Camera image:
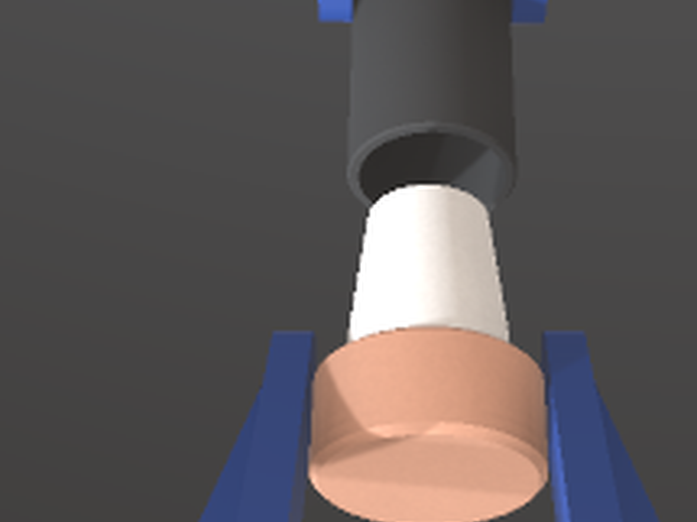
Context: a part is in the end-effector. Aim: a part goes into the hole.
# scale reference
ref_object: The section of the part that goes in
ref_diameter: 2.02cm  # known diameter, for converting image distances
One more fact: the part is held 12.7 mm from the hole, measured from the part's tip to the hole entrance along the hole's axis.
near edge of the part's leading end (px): [428, 184]
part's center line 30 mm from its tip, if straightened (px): [428, 424]

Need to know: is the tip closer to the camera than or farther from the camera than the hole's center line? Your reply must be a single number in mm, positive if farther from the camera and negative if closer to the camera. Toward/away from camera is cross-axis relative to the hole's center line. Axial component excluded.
-7.7

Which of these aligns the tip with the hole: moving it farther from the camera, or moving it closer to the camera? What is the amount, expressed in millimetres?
farther, 7.7 mm
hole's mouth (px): [432, 178]
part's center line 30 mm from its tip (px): [428, 424]
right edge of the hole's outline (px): [505, 178]
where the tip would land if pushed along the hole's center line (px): [428, 144]
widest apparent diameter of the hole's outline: 147 px
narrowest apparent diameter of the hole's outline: 89 px

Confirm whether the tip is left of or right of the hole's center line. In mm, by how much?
left, 0.5 mm
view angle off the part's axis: 55°
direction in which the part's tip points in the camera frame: [0.01, -0.87, 0.49]
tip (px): [428, 220]
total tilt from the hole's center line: 0°
